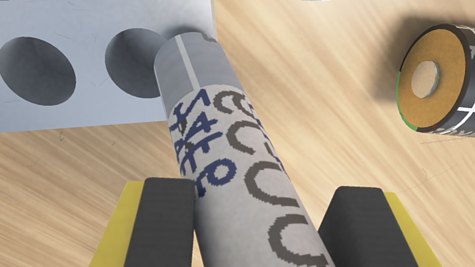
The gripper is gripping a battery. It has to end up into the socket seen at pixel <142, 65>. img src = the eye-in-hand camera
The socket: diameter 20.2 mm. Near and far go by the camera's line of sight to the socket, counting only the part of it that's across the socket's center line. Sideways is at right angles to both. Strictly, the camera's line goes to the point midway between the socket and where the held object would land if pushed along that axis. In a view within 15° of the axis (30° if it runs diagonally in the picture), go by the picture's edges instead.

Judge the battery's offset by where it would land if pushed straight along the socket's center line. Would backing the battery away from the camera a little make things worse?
No
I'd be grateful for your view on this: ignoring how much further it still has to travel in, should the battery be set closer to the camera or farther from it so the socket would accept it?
farther
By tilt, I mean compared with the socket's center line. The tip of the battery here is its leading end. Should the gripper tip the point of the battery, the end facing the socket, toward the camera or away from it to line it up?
Away from it
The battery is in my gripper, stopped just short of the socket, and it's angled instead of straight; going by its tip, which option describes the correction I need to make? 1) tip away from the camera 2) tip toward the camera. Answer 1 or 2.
1
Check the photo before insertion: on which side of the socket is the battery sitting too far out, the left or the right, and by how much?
The right, 11.1 mm
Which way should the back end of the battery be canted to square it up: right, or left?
It should be canted left.
